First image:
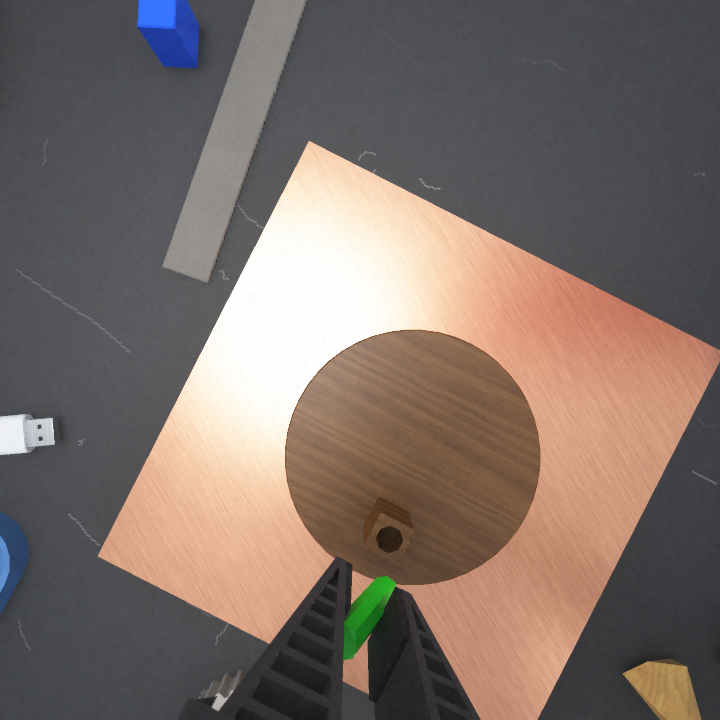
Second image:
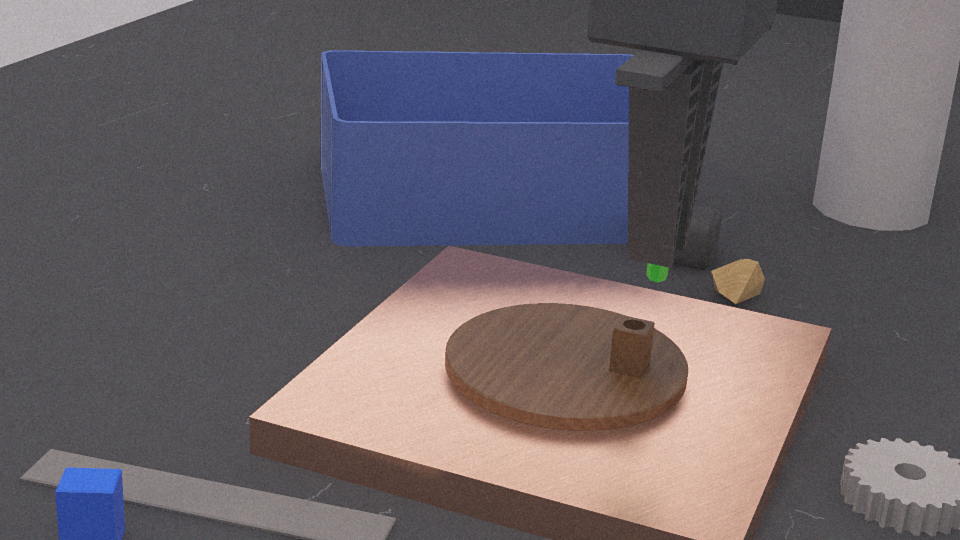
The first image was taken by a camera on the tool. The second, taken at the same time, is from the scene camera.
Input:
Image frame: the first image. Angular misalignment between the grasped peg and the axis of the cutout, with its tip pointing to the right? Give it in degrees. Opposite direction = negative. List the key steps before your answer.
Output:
Tip at [385, 589]
30 mm back along its center line: [348, 634]
If it were straight, that would be at [391, 649]
The difference has a component of 41.7 px to the left
At about 4.06 px/mm, that's 41.7 / 4.06 = 10.3 mm
Its rear end leans asin(10.3 / 30) = 20° that way, so its tip points to the right
=> +20

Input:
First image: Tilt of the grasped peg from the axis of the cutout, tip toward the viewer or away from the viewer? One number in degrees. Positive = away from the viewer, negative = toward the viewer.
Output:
+8

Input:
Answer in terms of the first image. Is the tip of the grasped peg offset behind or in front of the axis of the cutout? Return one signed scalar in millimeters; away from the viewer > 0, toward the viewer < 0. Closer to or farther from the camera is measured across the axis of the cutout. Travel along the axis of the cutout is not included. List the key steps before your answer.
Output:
The first image: tip at [385, 589], cutout at [389, 539]
The second image: tip at [656, 275], cutout at [634, 324]
Let g be the gap along the axis, d the offset away from the first image's camera, and s the offset to the right in the first image
s ≈ -3.6 mm
In the first image it looks 14.0 mm out along the axis: 0.36 g + 0.93 d + 0.03 s = 14.0
In the second image it looks 20.9 mm out along the axis: 0.9 g + 0.16 d + 0.41 s = 20.9
Solving: g = 23.8 mm, d = 6.0 mm
=> +6.0
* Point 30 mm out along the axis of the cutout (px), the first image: [395, 578]
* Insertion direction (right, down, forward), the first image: [0.00, 0.00, 1.00]
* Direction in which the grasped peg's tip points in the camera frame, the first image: [0.36, 0.09, 0.93]
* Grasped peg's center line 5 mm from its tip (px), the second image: [657, 266]
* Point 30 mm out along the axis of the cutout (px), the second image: [641, 258]
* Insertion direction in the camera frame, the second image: [-0.06, 0.91, 0.41]
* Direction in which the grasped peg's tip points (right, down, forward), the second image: [0.01, 0.70, 0.71]
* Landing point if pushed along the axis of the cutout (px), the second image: [650, 328]
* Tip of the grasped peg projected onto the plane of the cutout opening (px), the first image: [381, 557]
